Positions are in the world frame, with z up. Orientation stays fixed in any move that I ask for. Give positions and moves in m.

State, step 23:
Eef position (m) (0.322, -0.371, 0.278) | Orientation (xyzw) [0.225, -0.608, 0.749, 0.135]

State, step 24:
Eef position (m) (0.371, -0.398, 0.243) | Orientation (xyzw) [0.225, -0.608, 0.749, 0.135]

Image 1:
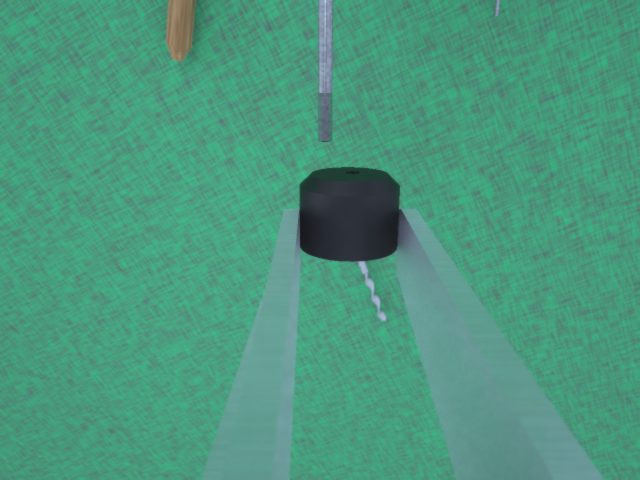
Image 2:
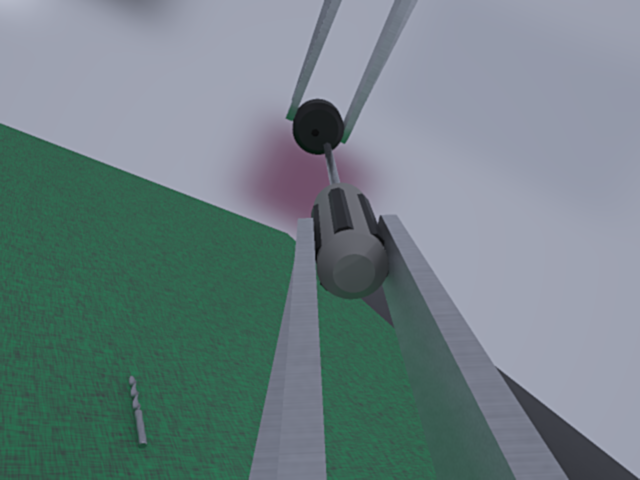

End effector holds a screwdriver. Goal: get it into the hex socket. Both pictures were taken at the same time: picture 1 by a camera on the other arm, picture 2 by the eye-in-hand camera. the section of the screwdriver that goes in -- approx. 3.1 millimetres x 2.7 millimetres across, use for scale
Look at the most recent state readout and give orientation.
[0.225, -0.608, 0.749, 0.135]

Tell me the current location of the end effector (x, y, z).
(0.371, -0.398, 0.243)

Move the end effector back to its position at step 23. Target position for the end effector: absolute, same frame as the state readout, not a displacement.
(0.322, -0.371, 0.278)
